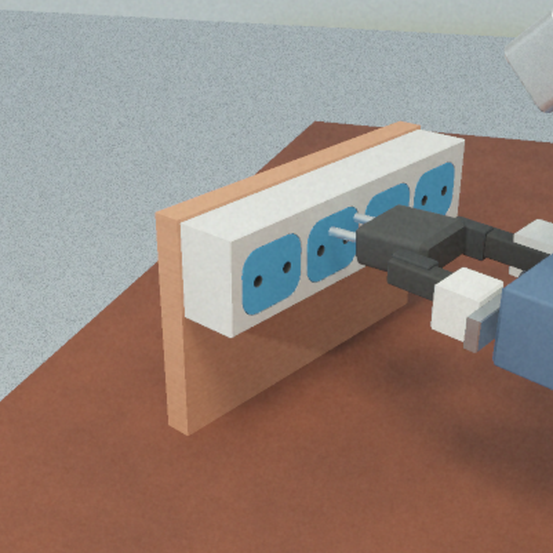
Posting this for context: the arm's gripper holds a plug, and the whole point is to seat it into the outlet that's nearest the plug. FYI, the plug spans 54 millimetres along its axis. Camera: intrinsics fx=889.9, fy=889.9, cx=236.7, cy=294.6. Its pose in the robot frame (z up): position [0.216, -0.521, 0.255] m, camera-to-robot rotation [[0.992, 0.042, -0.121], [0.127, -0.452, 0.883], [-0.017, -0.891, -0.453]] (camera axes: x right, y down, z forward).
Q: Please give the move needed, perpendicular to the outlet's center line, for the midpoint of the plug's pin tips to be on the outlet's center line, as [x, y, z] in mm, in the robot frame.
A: [-2.1, -2.9, -9.9]
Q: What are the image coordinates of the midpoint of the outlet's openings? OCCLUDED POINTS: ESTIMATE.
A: (333, 244)
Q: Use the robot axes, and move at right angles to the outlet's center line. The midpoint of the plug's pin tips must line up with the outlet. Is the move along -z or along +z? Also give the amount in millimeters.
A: 9.9 mm -z
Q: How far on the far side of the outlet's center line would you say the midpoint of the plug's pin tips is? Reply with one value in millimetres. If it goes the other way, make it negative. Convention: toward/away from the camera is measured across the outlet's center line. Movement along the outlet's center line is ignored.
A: -1.5
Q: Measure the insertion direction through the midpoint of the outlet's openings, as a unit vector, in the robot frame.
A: [-0.81, 0.59, 0.00]
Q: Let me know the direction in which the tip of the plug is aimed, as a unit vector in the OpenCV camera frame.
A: [-0.73, -0.26, 0.63]
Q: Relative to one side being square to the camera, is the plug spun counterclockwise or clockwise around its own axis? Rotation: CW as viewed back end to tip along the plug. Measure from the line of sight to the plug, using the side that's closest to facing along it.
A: counterclockwise
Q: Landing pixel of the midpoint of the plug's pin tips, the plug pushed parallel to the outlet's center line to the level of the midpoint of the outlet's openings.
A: (339, 222)
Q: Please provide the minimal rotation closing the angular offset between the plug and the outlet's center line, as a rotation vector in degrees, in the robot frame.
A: [1, 2, -1]
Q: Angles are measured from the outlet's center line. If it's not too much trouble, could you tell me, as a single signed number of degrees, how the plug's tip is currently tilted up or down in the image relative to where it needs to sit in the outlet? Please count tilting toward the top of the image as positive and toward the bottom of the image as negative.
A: -2°
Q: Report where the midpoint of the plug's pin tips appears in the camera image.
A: (343, 224)
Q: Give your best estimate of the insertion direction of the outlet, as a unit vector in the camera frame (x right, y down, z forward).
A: [-0.72, -0.30, 0.62]
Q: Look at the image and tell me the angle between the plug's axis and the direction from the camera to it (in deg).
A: 56
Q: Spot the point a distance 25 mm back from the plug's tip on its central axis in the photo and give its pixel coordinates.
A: (388, 236)
